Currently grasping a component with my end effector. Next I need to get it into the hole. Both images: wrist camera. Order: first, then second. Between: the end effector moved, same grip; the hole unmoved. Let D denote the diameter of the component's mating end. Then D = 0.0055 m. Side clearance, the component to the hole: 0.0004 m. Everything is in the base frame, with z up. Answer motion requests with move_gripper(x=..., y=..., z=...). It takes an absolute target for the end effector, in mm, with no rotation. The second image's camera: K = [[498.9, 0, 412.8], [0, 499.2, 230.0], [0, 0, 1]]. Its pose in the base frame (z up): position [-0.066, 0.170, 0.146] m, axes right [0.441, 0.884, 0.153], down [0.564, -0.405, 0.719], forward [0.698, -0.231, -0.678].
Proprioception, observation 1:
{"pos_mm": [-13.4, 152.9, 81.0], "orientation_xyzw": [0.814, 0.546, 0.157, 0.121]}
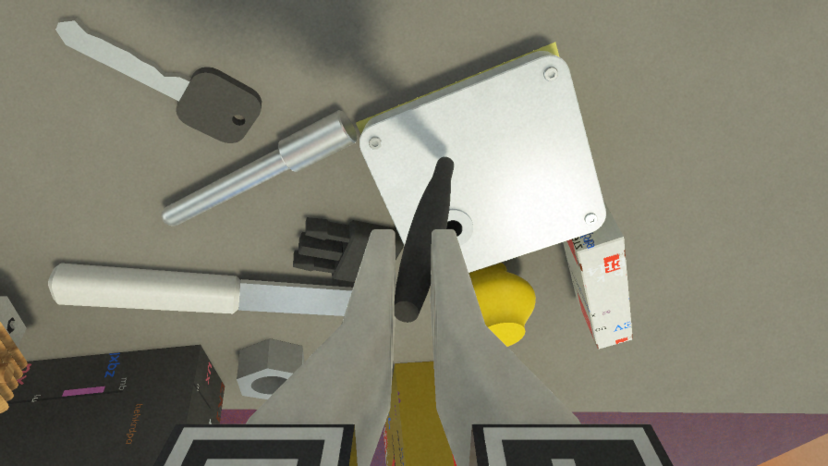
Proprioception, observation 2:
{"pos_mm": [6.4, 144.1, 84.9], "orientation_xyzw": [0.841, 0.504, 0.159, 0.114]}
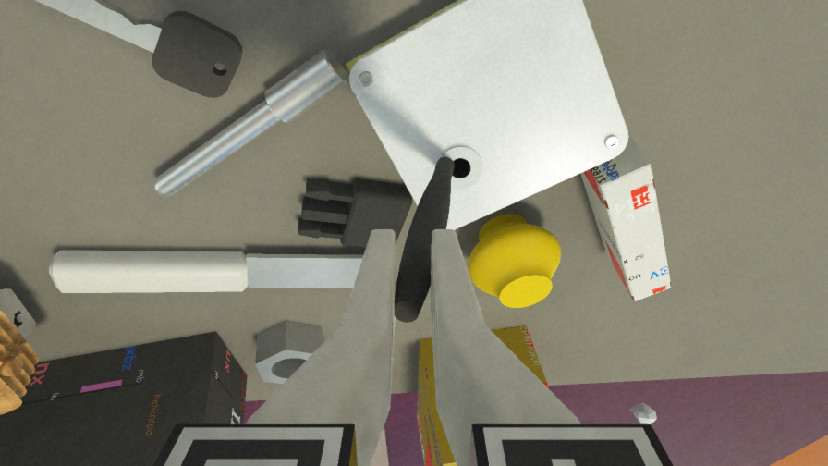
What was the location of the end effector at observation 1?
[-13.4, 152.9, 81.0]
